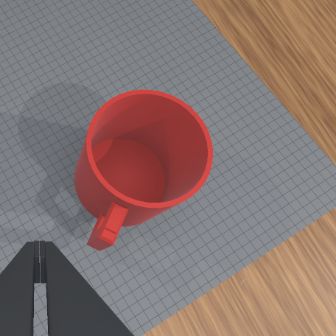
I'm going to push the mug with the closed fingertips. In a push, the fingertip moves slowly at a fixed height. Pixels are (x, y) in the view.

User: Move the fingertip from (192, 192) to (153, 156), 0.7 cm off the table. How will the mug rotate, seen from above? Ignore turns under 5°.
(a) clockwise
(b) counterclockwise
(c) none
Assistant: b
